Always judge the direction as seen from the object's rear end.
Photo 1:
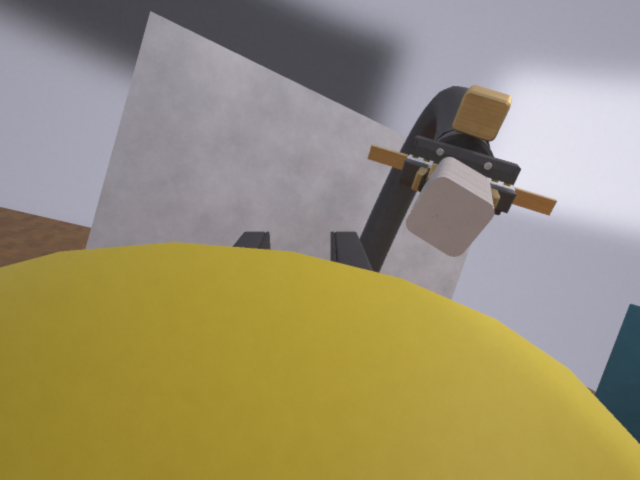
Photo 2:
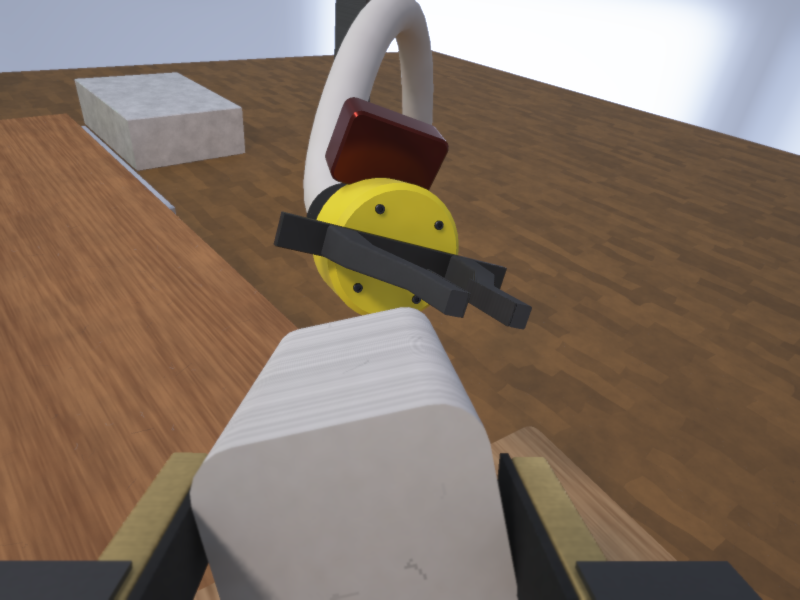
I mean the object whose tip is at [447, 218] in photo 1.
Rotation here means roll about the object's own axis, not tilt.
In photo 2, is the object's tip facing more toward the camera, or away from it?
Away
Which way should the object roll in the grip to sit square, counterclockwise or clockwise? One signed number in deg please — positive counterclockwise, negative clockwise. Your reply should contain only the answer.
-14
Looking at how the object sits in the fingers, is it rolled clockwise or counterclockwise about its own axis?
Counterclockwise
